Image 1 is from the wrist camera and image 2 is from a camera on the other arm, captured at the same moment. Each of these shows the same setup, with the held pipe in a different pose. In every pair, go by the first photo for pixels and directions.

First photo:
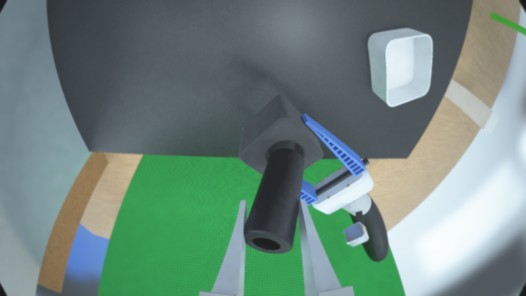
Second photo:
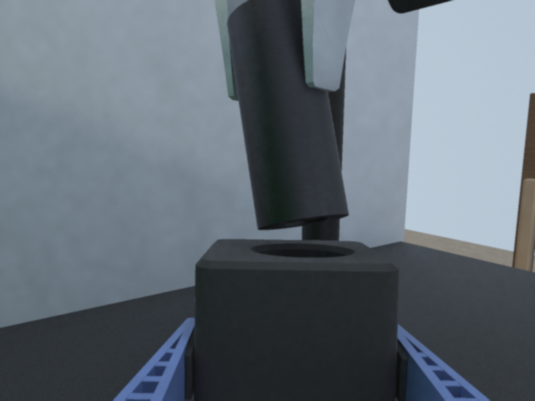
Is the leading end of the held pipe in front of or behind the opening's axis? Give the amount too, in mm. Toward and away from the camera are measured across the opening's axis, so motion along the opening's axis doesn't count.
0 mm

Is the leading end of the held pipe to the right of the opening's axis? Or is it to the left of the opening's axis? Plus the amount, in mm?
0 mm
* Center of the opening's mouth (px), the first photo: x=285, y=156
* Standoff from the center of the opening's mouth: 9 mm

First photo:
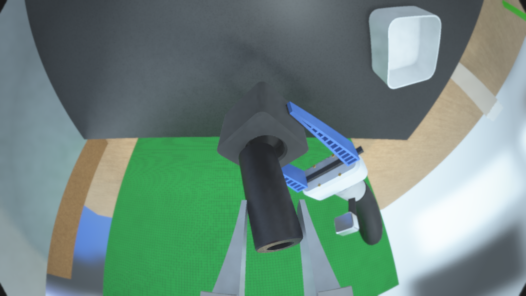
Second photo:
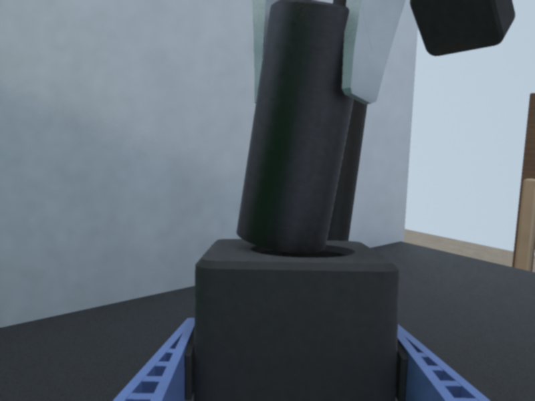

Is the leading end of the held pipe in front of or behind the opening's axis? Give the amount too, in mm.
Behind, 3 mm

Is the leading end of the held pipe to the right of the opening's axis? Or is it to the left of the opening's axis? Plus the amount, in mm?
Left, 8 mm
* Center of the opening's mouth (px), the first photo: x=266, y=150
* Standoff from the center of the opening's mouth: 3 mm

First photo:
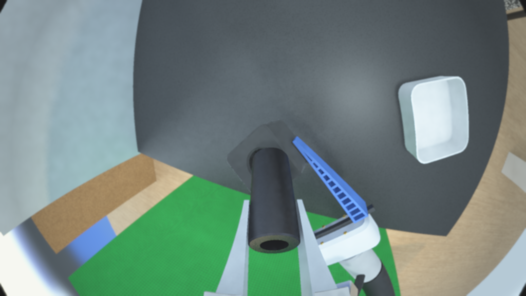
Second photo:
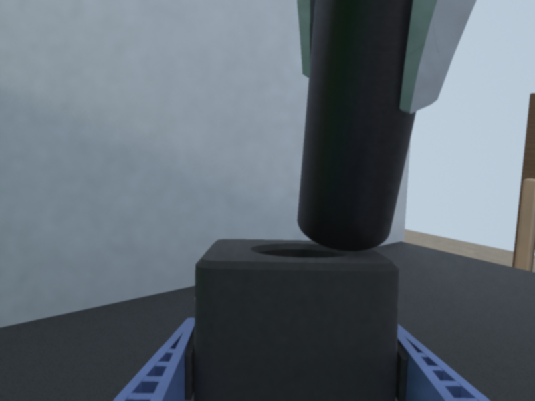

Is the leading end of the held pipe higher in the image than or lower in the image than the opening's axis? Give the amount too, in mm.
Higher, 8 mm

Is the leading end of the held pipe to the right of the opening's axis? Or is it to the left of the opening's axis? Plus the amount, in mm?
Right, 11 mm
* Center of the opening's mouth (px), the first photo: x=263, y=165
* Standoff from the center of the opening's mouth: 10 mm

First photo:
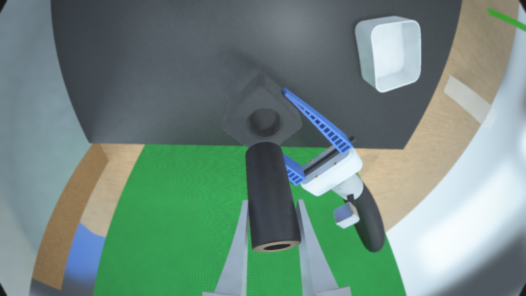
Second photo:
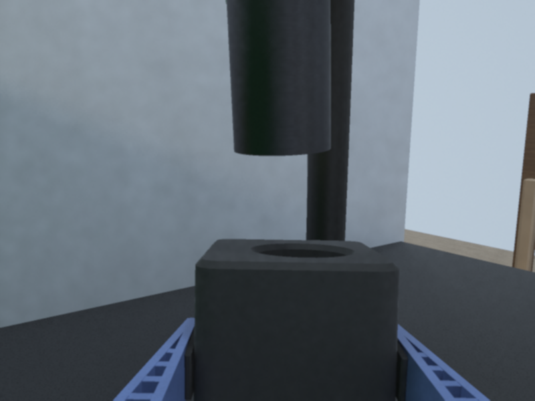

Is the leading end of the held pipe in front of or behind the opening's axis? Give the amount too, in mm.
Behind, 10 mm

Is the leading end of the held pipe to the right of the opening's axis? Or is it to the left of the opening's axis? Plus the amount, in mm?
Left, 1 mm
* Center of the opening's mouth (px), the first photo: x=264, y=124
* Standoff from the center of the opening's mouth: 34 mm

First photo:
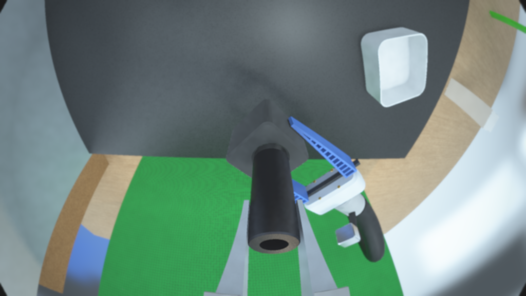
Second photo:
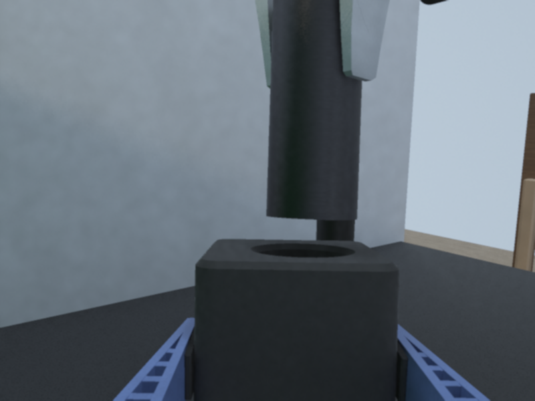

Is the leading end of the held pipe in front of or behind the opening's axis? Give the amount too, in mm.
In front, 5 mm
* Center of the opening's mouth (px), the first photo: x=270, y=158
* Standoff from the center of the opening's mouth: 11 mm
